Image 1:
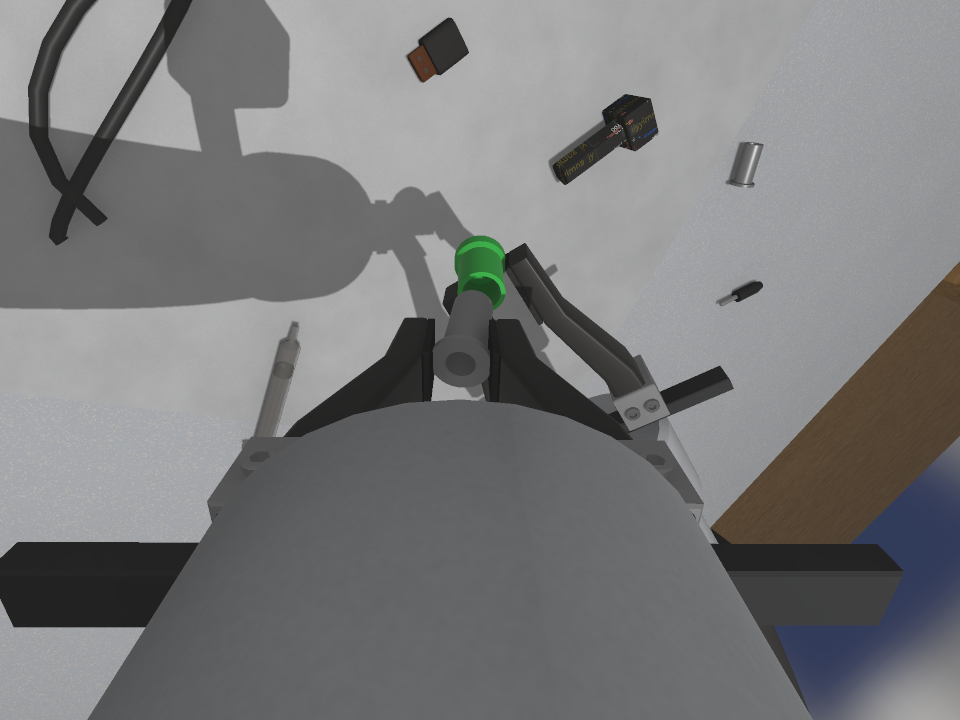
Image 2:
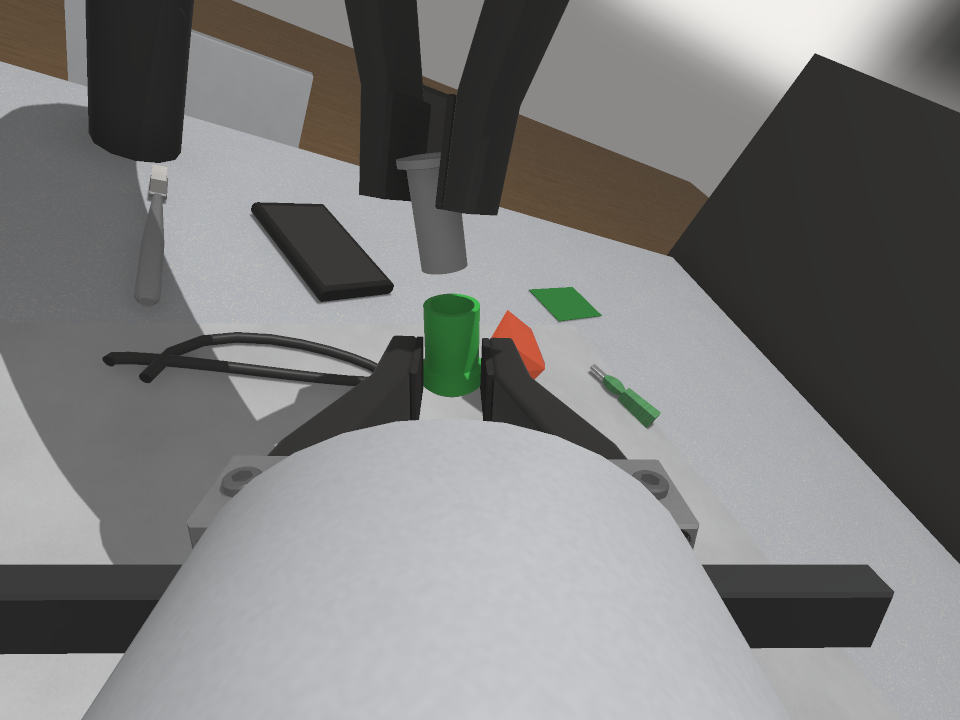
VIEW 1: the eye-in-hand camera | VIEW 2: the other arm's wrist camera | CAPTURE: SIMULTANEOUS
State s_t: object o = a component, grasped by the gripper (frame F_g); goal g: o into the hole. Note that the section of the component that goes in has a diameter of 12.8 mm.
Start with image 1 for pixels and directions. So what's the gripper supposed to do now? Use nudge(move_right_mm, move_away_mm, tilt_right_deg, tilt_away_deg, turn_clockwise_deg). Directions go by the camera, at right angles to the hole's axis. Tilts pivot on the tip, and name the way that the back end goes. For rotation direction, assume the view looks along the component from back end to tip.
nudge(2.8, 1.0, 8, 0, 0)
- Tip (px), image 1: (473, 307)
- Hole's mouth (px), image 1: (481, 293)
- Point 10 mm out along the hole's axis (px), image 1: (482, 309)
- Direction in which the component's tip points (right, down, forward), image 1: [0.12, -0.61, 0.79]
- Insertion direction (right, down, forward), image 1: [-0.02, -0.61, 0.79]
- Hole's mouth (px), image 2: (451, 304)
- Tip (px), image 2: (444, 267)
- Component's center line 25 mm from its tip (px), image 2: (432, 172)
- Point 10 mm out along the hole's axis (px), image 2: (451, 271)
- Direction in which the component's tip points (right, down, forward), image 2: [0.10, 0.89, 0.44]
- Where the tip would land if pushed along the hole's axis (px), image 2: (445, 301)
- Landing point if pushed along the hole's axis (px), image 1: (473, 290)
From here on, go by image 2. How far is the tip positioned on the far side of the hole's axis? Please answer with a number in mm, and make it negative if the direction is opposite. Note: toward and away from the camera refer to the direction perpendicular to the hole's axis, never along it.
2.3
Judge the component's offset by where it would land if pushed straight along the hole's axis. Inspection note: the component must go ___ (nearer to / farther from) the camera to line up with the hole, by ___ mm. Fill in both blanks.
Nearer to, 2.3 mm
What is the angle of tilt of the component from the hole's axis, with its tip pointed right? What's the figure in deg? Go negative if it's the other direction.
6
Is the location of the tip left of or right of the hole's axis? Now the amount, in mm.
Left, 1.9 mm
